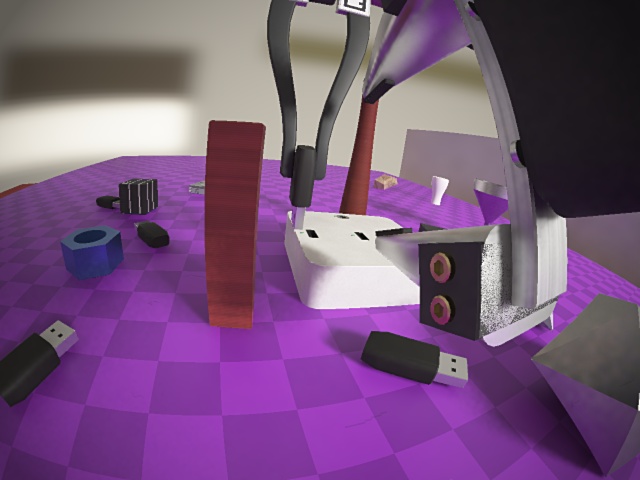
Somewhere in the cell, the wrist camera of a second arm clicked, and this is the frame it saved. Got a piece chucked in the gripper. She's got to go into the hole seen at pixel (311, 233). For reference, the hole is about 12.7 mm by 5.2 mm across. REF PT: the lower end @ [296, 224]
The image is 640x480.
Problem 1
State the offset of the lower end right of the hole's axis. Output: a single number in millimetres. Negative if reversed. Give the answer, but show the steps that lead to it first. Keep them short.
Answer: Lower end at [296, 224], hole at [311, 233]
Gap along the axis ≈ 6.7 mm
Pushed straight in, it lands at [295, 237]
Its miss has a component of 16.0 px left
Scale that way ≈ 1.92 px/mm
Offset = 16.0 / 1.92 = 8.3 mm
=> -8.3

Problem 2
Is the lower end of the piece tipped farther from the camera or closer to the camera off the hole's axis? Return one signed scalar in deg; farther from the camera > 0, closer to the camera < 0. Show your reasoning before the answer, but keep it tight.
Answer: If it were straight, the piece would be seen about 72° from end-on
It's seen about 66° from end-on
Its upper end leans 72 - 66 = 6° closer to the camera, so its lower end points farther from the camera
=> 6

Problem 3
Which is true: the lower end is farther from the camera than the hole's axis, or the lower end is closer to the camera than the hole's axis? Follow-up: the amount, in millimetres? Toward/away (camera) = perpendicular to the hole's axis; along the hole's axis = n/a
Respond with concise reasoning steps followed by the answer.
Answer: Lower end at [296, 224], hole at [311, 233]
Gap along the axis ≈ 6.7 mm
Pushed straight in, it lands at [295, 237]
Its miss has a component of 5.5 px closer to the camera
Scale that way ≈ 0.65 px/mm
Offset = 5.5 / 0.65 = 8.5 mm
=> Closer, 8.5 mm

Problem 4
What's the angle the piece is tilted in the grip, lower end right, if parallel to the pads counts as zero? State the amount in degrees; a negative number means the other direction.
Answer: 1
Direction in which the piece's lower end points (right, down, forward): [-0.14, 0.88, 0.45]
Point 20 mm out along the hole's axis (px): [316, 197]
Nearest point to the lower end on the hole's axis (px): [313, 221]
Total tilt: 7°
